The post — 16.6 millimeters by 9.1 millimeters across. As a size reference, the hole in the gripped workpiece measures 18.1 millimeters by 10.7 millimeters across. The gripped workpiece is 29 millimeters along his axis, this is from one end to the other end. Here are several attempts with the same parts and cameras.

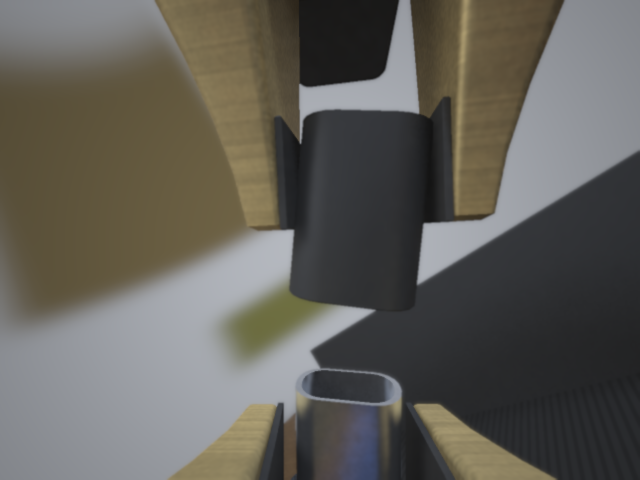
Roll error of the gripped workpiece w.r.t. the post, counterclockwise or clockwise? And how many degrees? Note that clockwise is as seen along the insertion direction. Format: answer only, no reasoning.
1 degree counterclockwise
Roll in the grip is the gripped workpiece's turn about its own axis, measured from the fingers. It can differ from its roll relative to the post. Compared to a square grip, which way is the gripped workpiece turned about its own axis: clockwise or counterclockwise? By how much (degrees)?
0 degrees
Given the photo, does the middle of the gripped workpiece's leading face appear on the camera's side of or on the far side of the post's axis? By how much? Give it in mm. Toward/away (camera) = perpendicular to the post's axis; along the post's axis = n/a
4.6 mm to the far side
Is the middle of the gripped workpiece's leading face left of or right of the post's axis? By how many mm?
0.5 mm right

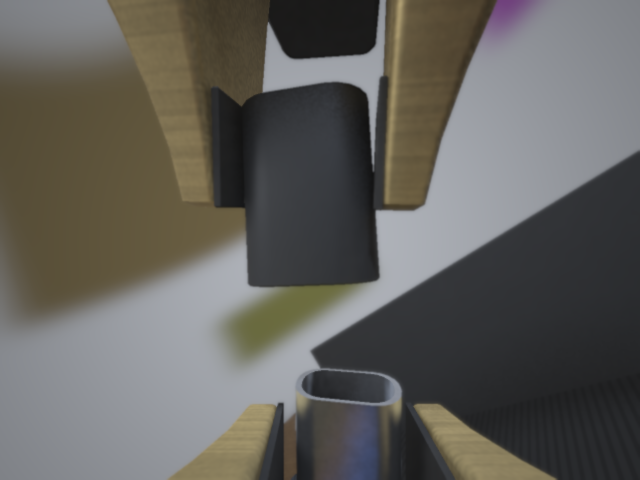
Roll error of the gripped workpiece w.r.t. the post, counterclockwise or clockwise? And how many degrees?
0 degrees
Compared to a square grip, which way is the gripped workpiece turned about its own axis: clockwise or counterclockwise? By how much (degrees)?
0 degrees
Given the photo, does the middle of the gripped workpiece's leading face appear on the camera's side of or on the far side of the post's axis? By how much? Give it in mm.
1.8 mm to the far side
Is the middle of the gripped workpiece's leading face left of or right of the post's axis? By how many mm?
5.3 mm left

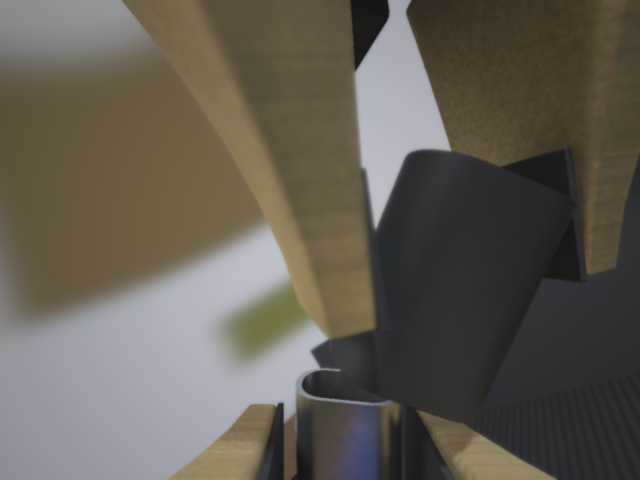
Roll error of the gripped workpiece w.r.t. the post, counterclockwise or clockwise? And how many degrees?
13 degrees counterclockwise
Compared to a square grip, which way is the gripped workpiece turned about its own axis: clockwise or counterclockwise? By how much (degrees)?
14 degrees clockwise
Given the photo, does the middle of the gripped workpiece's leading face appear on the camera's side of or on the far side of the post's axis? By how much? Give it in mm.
3.4 mm to the camera's side
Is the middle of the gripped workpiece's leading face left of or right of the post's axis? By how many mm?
7.5 mm right

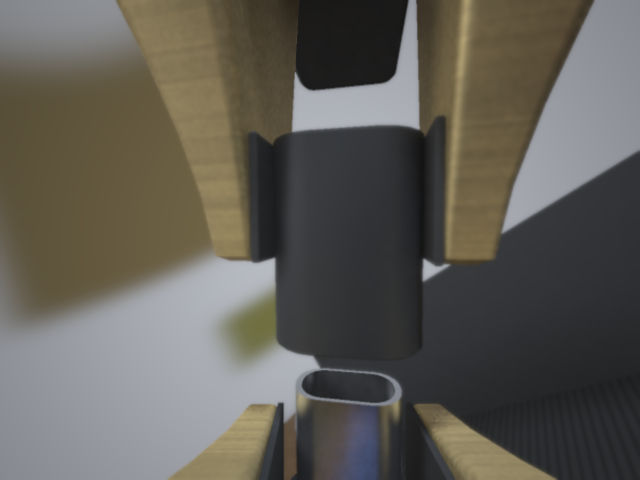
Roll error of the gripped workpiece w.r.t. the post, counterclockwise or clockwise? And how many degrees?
1 degree counterclockwise
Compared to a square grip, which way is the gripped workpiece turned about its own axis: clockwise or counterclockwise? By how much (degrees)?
2 degrees counterclockwise
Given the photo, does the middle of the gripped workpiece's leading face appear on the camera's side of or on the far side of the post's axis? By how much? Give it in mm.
1.9 mm to the camera's side
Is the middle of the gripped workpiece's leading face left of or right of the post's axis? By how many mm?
0.0 mm
